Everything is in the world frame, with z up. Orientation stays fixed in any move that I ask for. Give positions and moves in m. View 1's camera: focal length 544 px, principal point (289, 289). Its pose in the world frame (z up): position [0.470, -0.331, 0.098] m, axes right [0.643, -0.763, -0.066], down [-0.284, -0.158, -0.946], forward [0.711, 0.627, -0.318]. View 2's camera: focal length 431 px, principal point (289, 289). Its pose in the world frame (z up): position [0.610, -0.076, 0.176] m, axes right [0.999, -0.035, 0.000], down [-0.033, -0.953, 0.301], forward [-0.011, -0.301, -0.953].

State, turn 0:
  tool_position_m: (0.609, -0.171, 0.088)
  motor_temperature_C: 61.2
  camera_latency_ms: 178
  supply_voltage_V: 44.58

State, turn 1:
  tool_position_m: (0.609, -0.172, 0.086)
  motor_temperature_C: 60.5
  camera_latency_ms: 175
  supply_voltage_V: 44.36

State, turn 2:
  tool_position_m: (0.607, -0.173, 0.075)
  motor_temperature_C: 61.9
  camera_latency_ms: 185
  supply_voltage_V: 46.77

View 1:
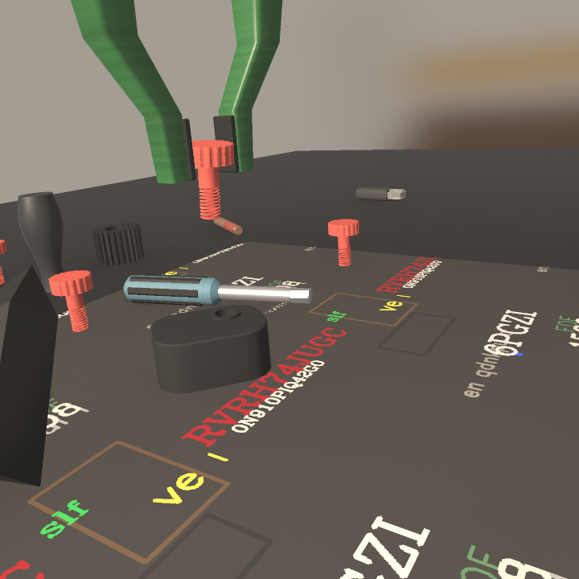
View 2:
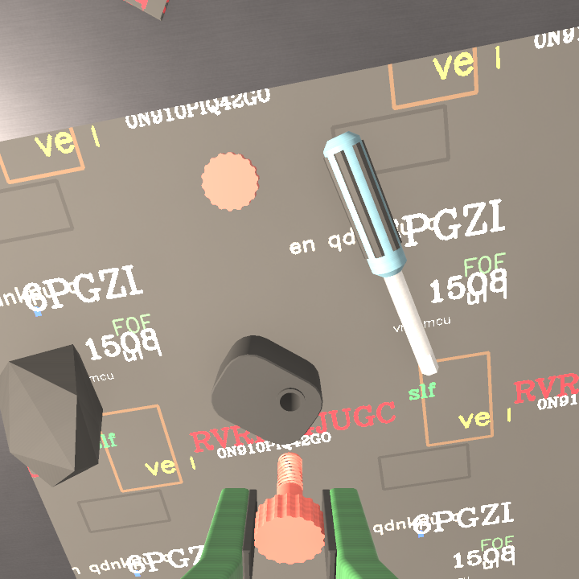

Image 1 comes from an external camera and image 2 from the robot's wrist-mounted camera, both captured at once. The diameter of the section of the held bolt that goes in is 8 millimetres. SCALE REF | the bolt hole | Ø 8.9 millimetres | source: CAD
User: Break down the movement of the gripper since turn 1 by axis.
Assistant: (-0.002, -0.001, -0.011)
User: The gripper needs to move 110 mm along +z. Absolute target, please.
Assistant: (0.607, -0.173, 0.185)
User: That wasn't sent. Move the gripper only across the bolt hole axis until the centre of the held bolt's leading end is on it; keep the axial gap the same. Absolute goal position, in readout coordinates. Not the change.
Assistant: (0.607, -0.176, 0.075)
